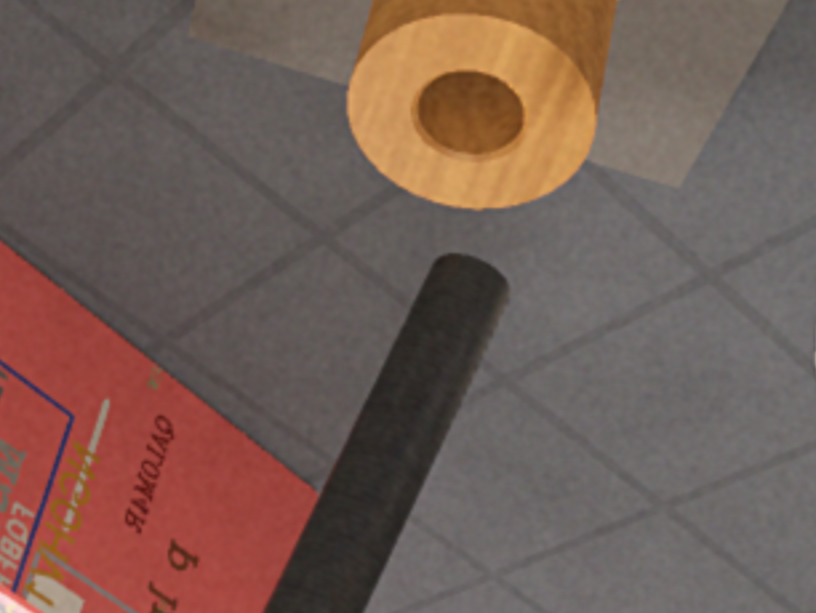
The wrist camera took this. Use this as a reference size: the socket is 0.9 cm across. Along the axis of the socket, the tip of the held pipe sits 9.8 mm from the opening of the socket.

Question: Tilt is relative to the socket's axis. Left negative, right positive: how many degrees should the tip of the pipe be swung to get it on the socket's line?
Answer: -12°
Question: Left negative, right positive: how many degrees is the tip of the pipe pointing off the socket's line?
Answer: 12°
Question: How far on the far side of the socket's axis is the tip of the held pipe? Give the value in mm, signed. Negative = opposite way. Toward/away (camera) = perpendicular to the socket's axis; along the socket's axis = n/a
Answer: 8.8
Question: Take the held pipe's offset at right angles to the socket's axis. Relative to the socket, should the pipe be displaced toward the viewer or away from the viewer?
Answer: Toward the viewer
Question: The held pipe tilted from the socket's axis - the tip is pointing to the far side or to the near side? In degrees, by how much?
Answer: near side, 8°
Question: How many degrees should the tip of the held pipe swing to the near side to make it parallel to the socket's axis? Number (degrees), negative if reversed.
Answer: -8
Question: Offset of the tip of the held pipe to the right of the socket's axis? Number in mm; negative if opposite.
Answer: 3.0
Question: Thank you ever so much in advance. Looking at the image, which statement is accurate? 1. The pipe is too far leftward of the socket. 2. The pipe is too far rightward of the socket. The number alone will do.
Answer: 2
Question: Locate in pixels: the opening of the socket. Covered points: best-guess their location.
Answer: (469, 117)
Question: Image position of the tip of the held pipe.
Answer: (471, 282)
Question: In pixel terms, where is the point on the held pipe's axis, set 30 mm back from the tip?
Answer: (331, 574)
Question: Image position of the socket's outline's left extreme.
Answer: (416, 107)
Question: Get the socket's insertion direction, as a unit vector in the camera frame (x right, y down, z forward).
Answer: [0.22, -0.85, 0.48]
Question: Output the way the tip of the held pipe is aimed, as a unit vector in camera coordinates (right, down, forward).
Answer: [0.41, -0.85, 0.33]
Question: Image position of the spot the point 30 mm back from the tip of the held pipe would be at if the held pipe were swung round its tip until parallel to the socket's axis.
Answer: (411, 571)
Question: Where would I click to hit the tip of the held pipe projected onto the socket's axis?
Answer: (451, 201)
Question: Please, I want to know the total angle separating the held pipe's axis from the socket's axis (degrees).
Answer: 14°
